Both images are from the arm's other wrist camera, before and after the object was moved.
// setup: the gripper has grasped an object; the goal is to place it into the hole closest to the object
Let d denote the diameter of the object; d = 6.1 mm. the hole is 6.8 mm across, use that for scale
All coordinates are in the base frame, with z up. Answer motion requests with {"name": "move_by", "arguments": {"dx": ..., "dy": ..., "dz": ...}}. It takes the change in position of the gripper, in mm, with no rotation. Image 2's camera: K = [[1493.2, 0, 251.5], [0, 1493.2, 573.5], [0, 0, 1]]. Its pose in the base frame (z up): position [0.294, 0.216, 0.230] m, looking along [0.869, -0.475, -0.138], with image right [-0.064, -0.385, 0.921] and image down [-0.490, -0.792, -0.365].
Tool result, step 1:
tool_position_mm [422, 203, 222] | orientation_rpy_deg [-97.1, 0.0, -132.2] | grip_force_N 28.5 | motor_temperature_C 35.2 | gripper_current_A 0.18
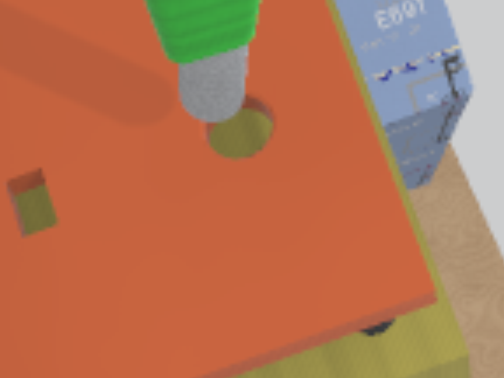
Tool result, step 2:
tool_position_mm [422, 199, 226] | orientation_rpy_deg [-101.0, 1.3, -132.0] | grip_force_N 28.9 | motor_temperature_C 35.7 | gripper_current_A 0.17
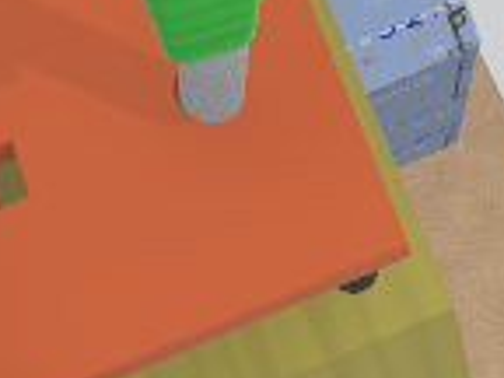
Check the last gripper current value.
0.17 A
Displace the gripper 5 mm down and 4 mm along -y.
{"name": "move_by", "arguments": {"dx": 0, "dy": -4, "dz": -5}}
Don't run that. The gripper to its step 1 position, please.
{"name": "move_by", "arguments": {"dx": 0, "dy": 4, "dz": -4}}
